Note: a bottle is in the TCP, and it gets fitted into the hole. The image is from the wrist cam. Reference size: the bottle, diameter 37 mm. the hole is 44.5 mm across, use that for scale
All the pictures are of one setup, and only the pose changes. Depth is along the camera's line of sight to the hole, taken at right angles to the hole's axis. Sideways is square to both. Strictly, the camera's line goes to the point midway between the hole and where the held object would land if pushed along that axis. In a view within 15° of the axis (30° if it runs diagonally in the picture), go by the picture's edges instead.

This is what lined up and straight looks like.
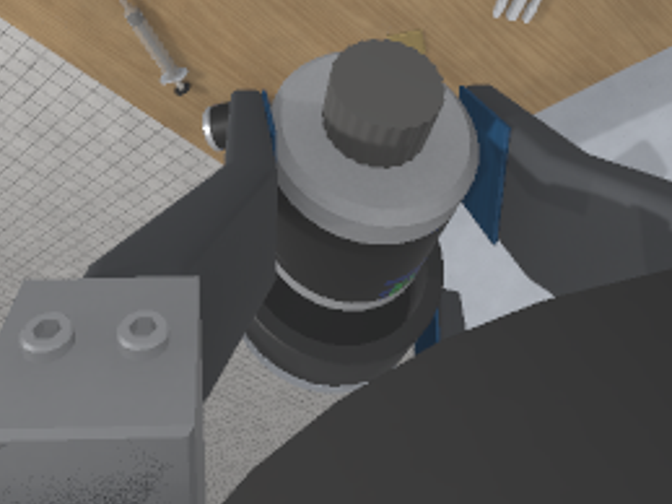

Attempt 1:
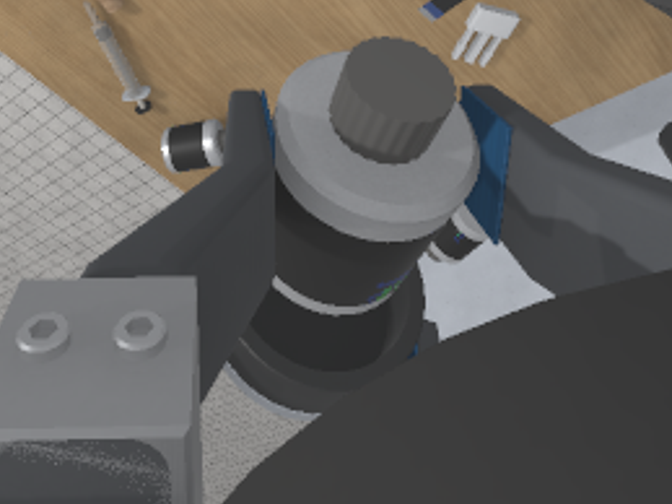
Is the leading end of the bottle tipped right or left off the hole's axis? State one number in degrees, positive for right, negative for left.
0

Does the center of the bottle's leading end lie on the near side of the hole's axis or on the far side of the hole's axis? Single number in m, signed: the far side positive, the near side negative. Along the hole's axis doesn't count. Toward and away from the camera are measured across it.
0.000
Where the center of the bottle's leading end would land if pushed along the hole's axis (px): x=310, y=263
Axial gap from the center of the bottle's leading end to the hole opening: 0.016 m

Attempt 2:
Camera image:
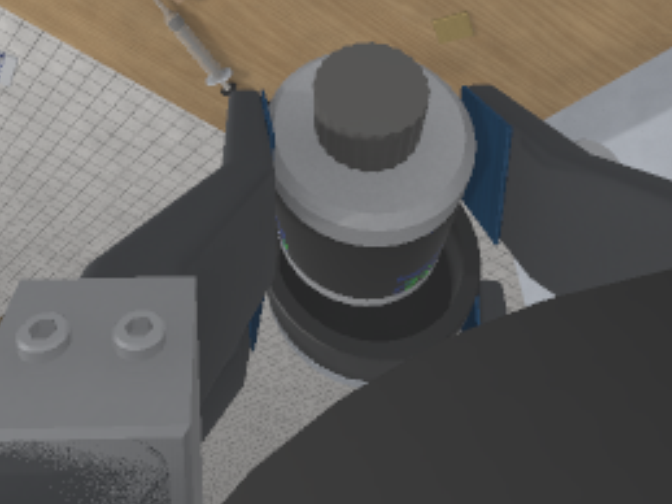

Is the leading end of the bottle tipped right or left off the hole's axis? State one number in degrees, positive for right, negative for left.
0

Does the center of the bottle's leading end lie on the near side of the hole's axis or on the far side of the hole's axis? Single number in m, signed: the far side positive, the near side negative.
0.000

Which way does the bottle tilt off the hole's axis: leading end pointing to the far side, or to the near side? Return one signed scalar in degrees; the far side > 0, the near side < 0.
2
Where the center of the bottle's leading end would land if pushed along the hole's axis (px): x=355, y=239
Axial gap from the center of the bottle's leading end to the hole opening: 0.008 m

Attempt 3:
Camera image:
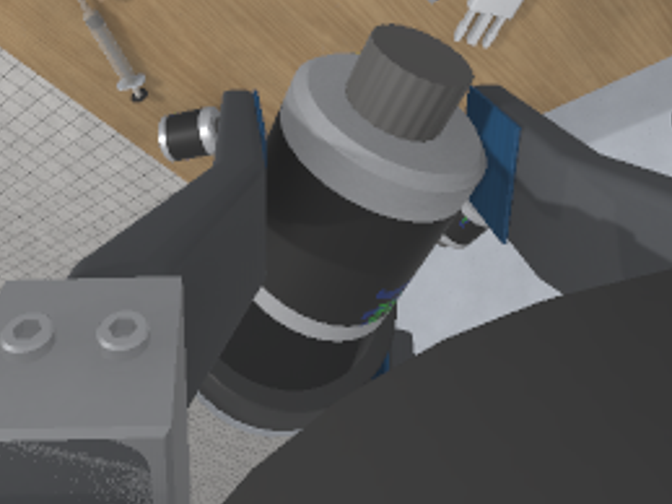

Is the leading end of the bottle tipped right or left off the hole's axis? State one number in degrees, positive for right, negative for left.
-4

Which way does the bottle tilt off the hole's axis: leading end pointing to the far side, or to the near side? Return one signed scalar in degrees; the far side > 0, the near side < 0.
-20
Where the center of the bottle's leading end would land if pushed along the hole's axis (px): x=297, y=282
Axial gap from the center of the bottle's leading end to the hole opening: 0.010 m

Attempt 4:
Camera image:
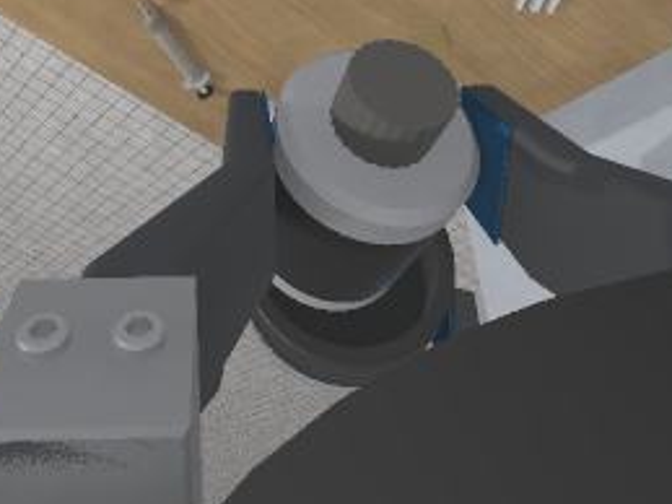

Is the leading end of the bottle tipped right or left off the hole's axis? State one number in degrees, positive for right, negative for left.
-10

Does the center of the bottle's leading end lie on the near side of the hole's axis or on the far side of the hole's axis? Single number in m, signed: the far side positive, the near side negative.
-0.002
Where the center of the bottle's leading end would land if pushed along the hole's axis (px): x=319, y=250
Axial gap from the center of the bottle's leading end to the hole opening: 0.013 m

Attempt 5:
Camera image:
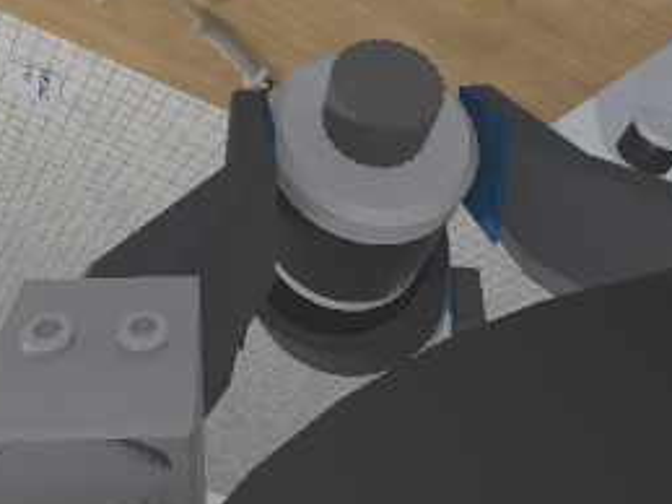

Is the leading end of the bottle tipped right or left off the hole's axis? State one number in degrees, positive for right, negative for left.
-15

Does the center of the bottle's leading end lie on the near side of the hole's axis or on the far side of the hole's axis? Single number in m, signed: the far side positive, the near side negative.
-0.001
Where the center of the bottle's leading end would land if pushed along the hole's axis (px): x=342, y=238
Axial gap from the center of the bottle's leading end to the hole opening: 0.005 m

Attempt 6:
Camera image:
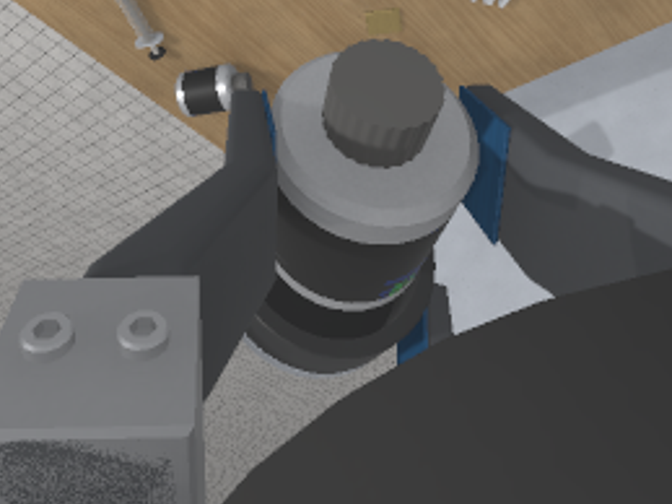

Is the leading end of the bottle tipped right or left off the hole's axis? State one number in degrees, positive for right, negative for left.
5

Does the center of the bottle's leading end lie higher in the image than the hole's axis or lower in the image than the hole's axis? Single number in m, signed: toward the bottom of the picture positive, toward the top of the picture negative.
0.001

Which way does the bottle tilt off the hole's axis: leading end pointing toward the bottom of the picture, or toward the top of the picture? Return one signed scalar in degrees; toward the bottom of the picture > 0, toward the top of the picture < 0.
4
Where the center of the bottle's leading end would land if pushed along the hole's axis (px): x=330, y=243
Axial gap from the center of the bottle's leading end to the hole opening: 0.010 m

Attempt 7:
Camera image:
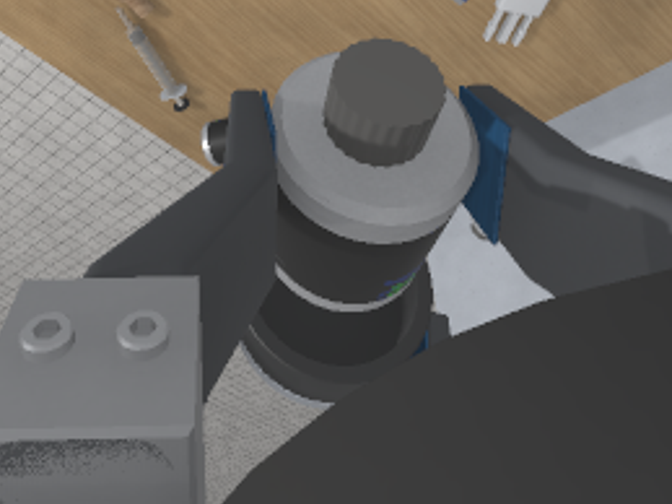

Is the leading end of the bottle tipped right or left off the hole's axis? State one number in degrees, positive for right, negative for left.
0

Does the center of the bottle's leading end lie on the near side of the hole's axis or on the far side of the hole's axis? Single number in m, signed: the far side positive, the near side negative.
-0.001

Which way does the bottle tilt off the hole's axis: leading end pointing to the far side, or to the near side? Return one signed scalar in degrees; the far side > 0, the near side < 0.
0
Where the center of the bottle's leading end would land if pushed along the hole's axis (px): x=323, y=274
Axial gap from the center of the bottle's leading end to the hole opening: 0.026 m
